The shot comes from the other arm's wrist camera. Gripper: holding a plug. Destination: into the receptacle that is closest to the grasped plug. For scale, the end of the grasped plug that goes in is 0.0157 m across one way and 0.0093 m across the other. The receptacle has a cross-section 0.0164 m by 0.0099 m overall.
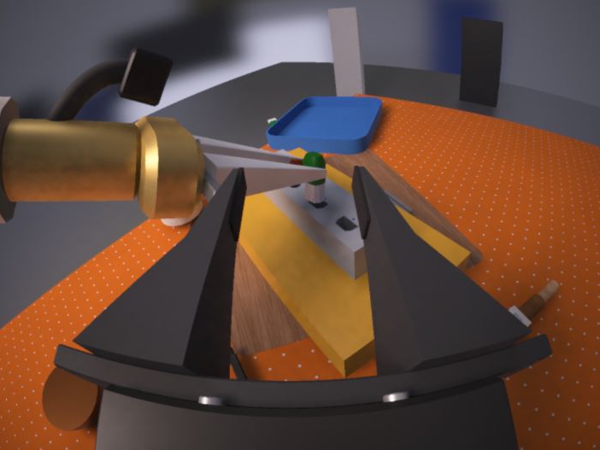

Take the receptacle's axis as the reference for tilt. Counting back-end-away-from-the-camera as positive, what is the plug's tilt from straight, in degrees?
8.1 degrees

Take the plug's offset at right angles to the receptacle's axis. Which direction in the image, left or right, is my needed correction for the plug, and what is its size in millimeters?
Right, 2.9 mm

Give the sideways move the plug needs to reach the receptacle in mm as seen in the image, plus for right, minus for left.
+2.9 mm

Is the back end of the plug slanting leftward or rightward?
It slants rightward.
